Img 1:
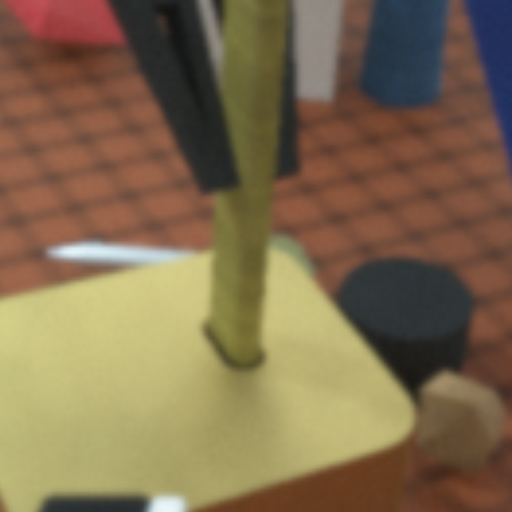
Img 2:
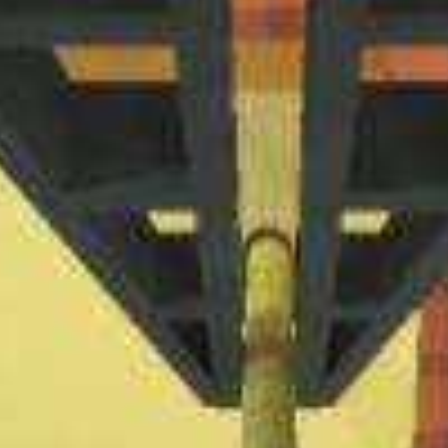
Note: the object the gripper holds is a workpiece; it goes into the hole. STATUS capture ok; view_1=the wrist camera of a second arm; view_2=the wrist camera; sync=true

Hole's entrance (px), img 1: [233, 341]
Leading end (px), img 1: [234, 341]
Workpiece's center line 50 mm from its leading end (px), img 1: [253, 42]
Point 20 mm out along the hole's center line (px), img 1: [239, 232]
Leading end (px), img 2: [268, 284]
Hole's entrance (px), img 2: [268, 281]
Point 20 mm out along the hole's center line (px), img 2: [268, 333]
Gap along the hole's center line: 0 mm
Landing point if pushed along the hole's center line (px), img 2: [268, 284]
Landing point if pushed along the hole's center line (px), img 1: [233, 342]

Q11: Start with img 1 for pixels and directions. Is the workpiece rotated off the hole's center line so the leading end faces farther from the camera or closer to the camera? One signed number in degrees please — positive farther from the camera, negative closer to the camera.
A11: 0.2

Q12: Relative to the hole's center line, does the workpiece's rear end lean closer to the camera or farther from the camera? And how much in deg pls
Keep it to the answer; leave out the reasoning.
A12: Closer, 0.2°

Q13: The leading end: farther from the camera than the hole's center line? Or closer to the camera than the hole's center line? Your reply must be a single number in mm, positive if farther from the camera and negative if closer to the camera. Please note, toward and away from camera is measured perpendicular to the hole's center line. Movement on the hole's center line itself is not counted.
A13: 0
